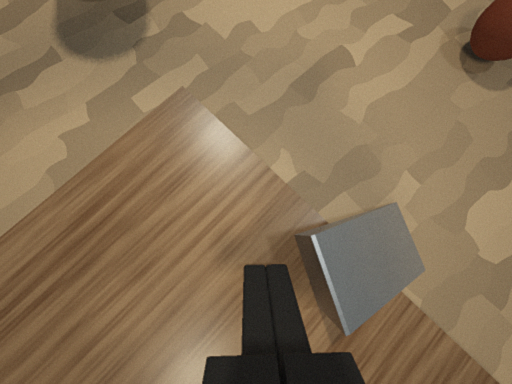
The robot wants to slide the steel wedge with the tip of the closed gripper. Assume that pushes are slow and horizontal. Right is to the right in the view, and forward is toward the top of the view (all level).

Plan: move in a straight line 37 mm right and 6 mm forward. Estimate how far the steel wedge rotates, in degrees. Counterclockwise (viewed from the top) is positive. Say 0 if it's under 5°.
0
